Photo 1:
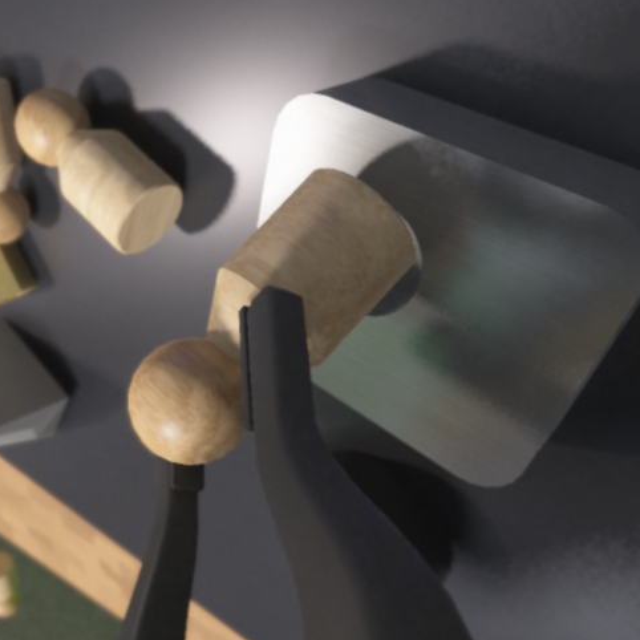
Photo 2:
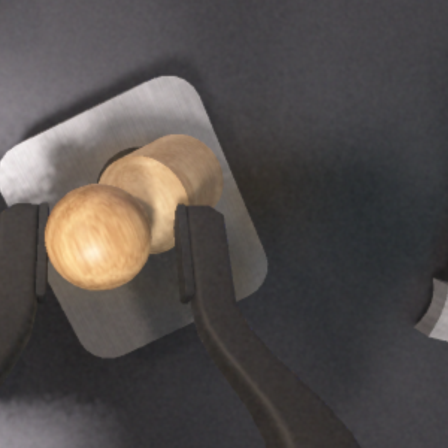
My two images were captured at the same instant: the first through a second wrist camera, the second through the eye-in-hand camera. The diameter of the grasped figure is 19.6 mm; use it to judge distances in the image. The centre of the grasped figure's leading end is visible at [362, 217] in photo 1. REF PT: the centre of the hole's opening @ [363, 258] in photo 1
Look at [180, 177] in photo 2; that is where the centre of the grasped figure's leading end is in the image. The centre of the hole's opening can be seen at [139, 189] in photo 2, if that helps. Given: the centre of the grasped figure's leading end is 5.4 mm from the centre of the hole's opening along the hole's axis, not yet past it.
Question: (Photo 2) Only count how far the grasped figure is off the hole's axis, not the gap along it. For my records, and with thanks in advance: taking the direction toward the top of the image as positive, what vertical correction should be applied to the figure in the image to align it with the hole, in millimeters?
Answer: -3.5 mm

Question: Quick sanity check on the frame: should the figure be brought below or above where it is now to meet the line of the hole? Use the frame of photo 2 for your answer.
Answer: Below

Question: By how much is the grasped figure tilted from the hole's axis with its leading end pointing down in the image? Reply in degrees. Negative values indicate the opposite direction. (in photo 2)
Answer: -9.5

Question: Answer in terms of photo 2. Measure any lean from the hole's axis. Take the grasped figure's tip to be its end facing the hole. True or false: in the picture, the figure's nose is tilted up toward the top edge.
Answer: True

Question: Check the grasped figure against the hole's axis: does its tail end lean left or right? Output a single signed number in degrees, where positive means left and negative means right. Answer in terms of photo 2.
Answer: 33.5

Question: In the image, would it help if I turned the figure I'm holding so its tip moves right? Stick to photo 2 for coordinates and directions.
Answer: No

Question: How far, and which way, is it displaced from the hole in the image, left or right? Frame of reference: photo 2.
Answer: 8.4 mm right

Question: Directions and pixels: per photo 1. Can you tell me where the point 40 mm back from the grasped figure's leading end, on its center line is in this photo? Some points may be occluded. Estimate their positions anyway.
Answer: [170, 423]

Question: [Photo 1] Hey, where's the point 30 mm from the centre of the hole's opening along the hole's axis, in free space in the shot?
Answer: [239, 333]

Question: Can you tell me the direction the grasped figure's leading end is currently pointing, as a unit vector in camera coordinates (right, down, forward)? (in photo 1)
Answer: [0.68, -0.73, 0.08]

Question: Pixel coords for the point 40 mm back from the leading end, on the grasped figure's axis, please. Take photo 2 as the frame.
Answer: [84, 246]

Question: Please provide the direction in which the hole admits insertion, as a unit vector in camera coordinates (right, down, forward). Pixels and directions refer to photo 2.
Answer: [-0.07, -0.20, 0.98]

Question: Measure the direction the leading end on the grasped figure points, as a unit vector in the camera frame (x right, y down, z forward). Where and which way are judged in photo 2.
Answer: [0.49, -0.34, 0.80]

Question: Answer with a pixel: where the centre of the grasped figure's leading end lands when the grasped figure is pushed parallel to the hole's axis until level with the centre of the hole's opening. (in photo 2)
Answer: [175, 174]

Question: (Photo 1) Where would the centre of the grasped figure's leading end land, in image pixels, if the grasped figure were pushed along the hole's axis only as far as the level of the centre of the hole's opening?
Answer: [382, 207]

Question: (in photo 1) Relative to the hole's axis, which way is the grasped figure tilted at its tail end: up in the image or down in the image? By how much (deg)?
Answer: down, 16.9°

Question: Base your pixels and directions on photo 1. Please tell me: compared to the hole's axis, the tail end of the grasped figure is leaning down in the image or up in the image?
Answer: down

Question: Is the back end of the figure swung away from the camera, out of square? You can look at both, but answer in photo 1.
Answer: Yes

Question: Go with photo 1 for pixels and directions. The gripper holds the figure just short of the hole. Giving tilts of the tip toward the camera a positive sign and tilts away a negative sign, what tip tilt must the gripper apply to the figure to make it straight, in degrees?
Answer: -31.3°
